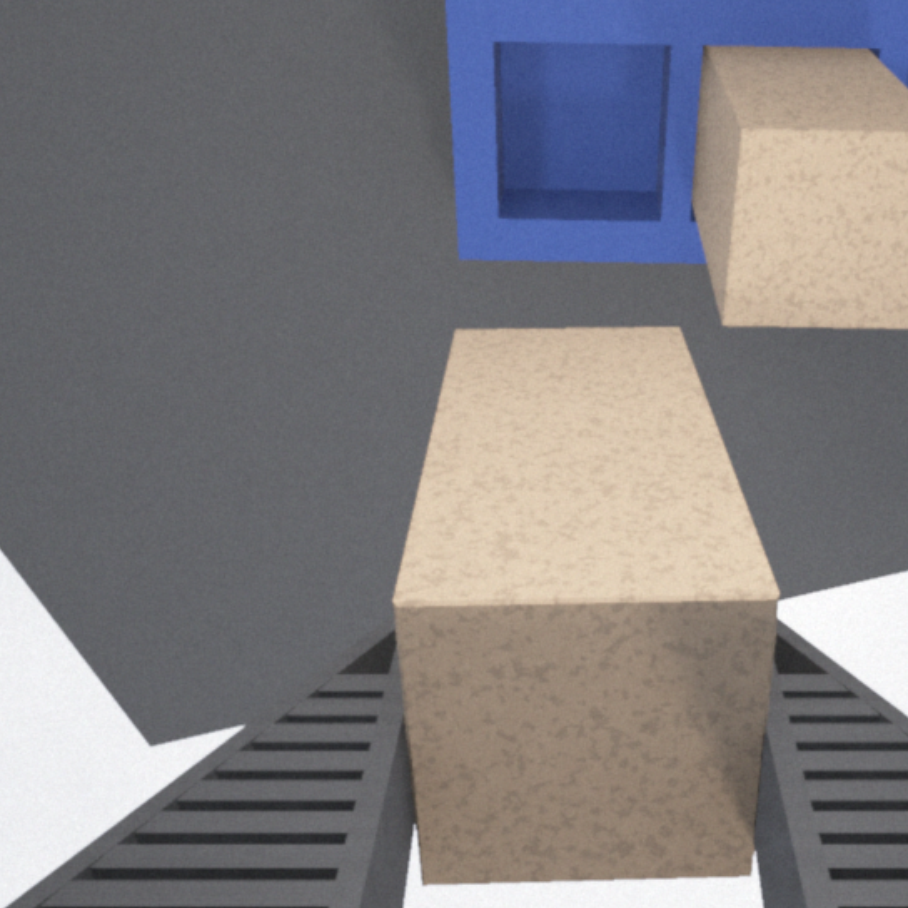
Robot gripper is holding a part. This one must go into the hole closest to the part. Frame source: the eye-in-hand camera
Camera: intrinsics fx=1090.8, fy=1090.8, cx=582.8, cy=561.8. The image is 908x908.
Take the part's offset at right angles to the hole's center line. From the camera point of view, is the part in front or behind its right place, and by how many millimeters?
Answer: Behind, 19.5 mm

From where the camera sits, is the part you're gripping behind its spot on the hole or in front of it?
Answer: Behind

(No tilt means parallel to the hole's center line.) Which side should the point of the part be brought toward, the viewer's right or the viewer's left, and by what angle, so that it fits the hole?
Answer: The viewer's right, 2°

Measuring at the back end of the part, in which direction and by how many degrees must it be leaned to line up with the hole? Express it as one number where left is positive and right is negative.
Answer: +2°

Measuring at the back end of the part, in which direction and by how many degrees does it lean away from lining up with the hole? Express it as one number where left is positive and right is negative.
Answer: -2°

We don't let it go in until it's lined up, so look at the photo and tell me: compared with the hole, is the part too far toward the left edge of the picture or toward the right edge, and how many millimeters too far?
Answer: Toward the left edge, 1.3 mm

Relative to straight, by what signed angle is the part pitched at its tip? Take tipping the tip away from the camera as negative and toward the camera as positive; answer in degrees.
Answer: -7°

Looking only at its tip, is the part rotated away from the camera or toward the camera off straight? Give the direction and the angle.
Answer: Away from the camera, 7°

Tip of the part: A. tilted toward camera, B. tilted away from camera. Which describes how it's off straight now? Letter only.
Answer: B
